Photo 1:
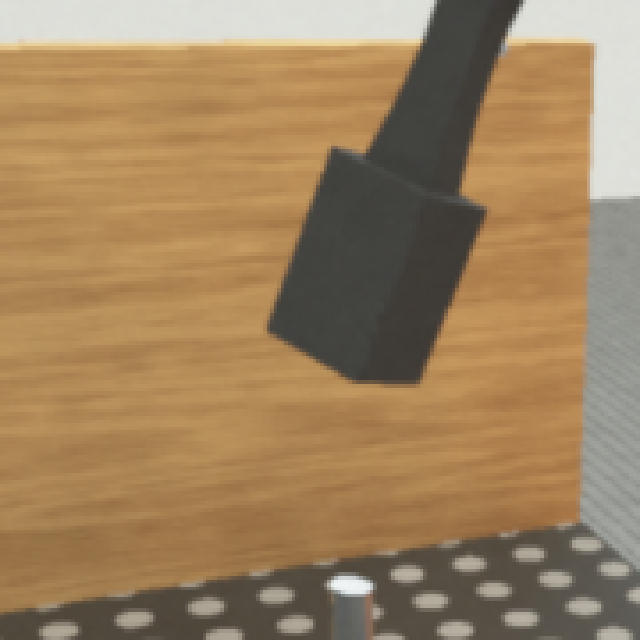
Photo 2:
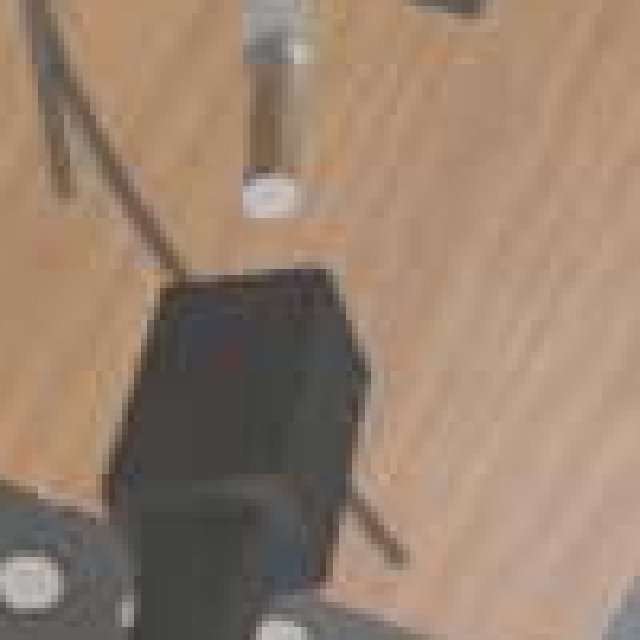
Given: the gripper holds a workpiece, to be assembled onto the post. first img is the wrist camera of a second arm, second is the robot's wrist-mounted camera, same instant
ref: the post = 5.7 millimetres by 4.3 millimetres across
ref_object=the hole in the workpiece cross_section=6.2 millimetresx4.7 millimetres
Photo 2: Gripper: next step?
Tilt the workpiece's tail end 9° right and 20° to the near side, pivoting on its leading end. Then slide it straight on.
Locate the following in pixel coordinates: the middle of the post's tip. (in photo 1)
(351,585)
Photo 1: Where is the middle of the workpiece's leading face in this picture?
(343,358)
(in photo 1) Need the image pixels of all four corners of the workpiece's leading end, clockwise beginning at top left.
(261,329), (331,334), (422,386), (355,385)
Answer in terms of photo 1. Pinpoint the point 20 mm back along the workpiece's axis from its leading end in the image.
(399,209)
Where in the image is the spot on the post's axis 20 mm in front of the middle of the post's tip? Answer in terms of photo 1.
(346,445)
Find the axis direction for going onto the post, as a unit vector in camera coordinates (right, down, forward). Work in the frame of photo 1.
[-0.05, 0.91, 0.42]
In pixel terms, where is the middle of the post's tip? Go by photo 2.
(270,197)
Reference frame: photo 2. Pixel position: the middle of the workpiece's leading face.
(267,330)
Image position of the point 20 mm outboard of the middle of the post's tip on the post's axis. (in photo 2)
(268,277)
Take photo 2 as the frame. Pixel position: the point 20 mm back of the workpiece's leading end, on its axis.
(224,502)
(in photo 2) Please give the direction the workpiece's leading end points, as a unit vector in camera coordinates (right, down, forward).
[0.18, -0.63, 0.75]
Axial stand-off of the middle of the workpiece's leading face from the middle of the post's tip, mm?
32 mm
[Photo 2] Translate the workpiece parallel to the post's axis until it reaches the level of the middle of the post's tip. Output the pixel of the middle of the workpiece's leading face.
(270,196)
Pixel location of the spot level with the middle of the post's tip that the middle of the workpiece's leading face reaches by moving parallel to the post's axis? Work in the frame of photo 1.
(350,585)
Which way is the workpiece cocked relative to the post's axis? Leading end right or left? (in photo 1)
left
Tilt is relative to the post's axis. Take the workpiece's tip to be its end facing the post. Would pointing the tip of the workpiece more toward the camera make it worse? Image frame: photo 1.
Yes
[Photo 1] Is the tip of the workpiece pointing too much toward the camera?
Yes
